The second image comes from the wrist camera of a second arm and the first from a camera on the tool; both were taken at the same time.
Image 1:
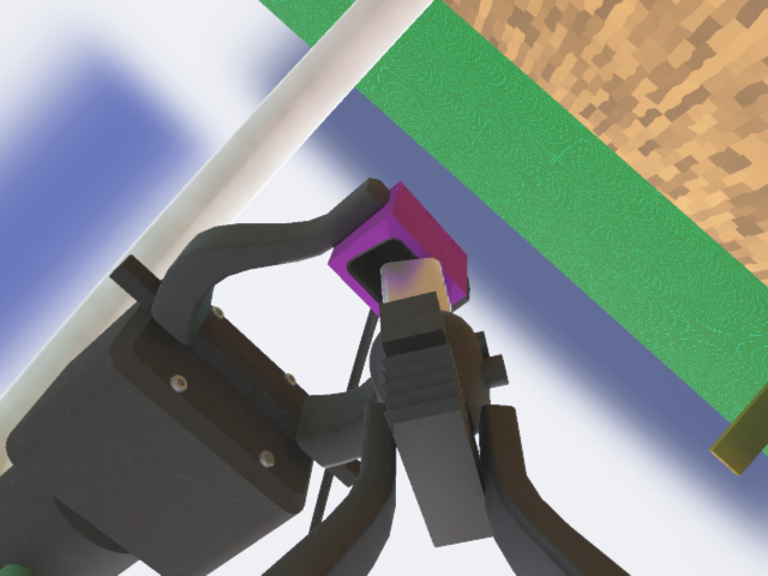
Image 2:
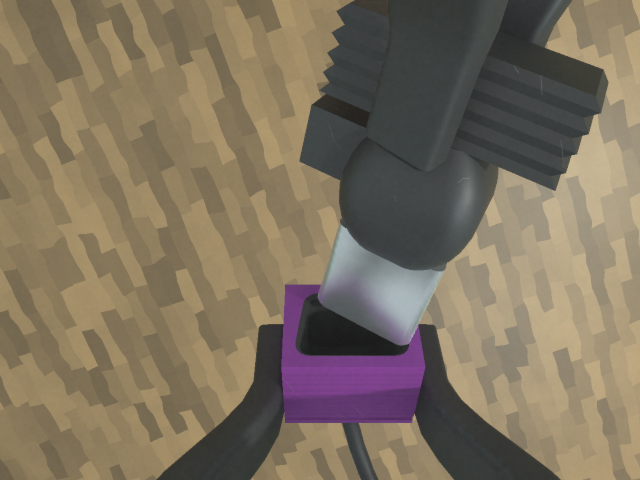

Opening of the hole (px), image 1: (396, 279)
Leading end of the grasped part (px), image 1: (417, 290)
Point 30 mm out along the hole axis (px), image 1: (382, 345)
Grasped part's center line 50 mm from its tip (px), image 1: (439, 439)
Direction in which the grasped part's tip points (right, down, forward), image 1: [-0.04, -0.59, 0.81]
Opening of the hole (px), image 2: (350, 322)
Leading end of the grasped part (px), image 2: (372, 305)
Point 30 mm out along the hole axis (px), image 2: (358, 220)
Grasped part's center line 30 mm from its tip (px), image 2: (413, 197)
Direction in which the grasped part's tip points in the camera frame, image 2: [-0.20, 0.74, 0.64]
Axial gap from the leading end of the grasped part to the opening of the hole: 2 mm
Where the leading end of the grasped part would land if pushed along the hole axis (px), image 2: (371, 311)
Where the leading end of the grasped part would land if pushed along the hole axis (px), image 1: (417, 285)

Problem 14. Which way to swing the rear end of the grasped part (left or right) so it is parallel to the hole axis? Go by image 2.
Left

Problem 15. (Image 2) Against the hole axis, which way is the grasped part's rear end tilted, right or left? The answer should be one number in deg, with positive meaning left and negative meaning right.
-11

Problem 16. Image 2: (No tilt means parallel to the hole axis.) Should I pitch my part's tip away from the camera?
Yes.

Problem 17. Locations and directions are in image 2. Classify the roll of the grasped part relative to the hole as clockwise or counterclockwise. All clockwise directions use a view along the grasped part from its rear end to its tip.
Clockwise

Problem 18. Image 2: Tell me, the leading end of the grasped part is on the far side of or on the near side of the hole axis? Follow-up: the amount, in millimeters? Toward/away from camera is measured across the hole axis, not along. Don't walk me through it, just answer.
Far side, 4 mm

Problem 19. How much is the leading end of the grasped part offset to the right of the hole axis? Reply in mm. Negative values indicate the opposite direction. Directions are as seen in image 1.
6

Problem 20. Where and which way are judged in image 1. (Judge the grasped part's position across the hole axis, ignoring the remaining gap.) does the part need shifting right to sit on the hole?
no
